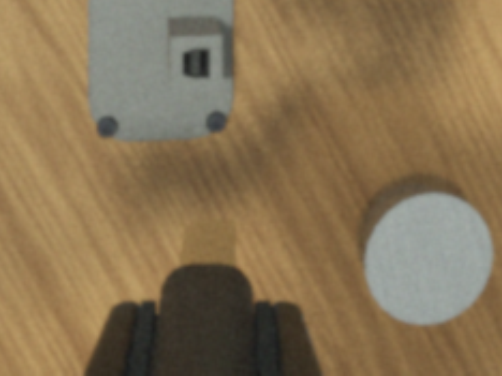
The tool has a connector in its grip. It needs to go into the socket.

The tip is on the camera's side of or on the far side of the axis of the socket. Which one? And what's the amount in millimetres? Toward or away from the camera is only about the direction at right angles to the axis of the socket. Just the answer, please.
3.2 mm to the camera's side
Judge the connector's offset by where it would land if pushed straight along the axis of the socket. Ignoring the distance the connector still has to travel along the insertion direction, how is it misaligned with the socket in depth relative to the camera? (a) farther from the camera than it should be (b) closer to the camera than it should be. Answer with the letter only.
b
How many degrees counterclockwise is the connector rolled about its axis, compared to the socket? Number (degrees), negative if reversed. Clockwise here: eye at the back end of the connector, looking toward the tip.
0
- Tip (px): [209, 245]
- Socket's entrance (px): [196, 63]
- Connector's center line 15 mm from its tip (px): [206, 320]
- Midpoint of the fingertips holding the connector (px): [206, 315]
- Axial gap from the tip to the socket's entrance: 85.8 mm
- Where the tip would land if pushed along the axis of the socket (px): [179, 55]
